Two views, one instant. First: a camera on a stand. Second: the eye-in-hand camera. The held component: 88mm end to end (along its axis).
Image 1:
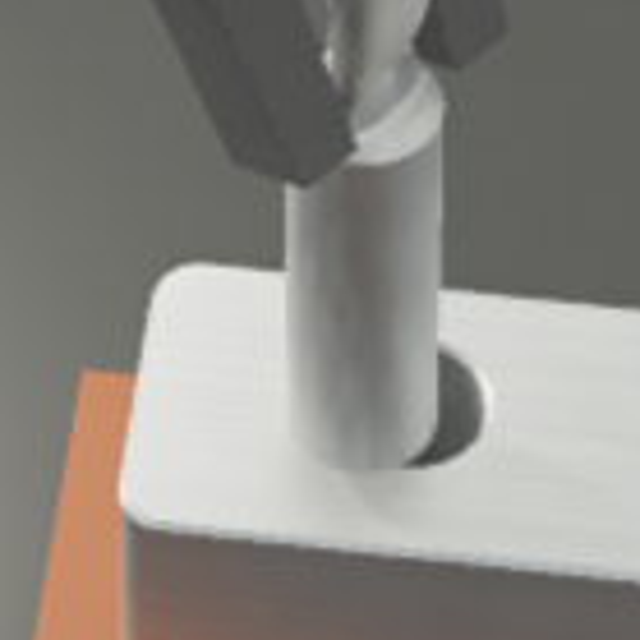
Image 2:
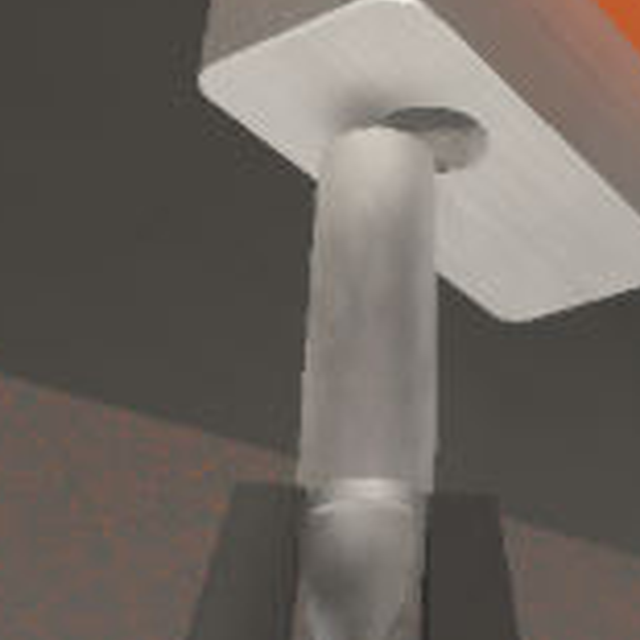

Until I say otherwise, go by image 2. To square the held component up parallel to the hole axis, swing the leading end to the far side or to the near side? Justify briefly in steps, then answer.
If it were straight, the held component would be seen about 55° from end-on
It's seen about 53° from end-on
Its tail end leans 55 - 53 = 2° to the near side, so its leading end points to the far side
Answer: Near side
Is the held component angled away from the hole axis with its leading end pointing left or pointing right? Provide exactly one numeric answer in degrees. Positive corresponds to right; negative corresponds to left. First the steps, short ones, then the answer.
Leading end at x=377, y=155
30 mm back along its center line: x=368, y=418
If it were straight, that would be at x=359, y=423
The difference has a component of 8.4 px right
At about 10.97 px/mm, that's 8.4 / 10.97 = 0.8 mm
Its tail end leans asin(0.8 / 30) = 2° that way, so its leading end points left
Answer: -2
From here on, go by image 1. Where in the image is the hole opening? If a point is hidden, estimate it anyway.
x=410, y=402
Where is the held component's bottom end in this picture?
x=361, y=424
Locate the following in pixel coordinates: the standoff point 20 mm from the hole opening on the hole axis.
x=415, y=249
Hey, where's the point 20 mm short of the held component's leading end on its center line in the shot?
x=363, y=262
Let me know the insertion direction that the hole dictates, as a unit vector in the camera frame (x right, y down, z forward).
[-0.01, 0.67, 0.74]
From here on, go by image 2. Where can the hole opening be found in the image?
x=429, y=144
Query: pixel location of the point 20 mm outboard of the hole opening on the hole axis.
x=422, y=312
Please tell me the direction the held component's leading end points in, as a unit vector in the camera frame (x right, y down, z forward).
[-0.03, -0.78, 0.63]
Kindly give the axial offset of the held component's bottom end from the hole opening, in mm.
1.9
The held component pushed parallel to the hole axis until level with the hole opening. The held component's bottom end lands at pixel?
x=378, y=140
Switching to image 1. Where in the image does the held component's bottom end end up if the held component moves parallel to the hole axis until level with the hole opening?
x=361, y=438
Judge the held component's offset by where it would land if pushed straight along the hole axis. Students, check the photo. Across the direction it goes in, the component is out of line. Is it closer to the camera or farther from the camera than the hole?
Closer
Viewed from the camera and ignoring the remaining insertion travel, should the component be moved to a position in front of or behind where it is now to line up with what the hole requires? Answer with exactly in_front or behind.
behind
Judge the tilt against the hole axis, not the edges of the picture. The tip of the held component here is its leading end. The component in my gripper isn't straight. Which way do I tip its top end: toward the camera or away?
Toward the camera.
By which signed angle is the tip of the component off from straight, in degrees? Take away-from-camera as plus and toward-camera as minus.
-3°
